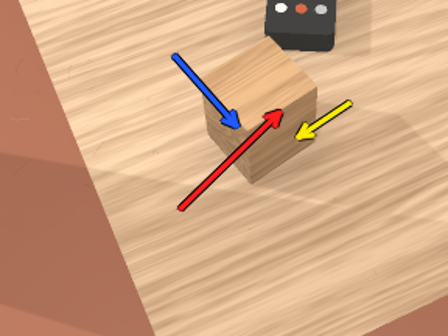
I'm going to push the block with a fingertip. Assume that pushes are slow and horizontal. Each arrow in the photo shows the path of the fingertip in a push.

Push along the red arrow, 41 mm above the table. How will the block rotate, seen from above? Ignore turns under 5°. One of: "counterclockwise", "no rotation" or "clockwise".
counterclockwise
